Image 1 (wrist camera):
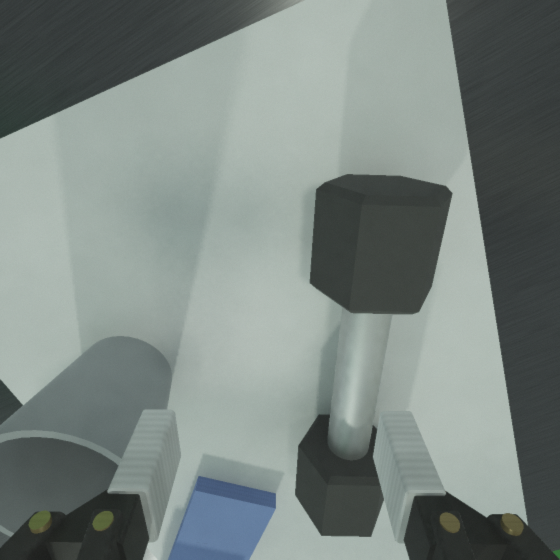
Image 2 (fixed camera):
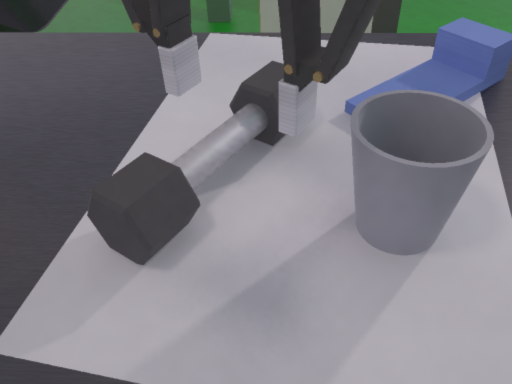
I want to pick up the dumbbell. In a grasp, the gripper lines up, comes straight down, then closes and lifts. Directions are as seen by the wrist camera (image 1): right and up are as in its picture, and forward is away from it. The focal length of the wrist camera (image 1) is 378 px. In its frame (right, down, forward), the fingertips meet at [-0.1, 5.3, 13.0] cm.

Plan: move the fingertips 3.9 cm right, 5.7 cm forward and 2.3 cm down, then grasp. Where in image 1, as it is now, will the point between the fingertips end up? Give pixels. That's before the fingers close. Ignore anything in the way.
[357, 433]

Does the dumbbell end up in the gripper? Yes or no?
No

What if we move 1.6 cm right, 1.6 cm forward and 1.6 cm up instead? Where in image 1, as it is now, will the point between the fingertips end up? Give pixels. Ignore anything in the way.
[318, 376]

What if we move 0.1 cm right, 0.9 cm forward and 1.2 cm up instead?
[279, 391]

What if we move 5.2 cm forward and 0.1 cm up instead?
[278, 388]

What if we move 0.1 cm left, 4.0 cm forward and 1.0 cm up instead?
[275, 376]

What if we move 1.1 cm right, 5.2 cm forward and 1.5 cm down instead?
[300, 420]

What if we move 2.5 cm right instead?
[351, 434]

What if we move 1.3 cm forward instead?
[277, 420]

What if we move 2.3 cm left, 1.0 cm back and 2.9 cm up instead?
[204, 354]
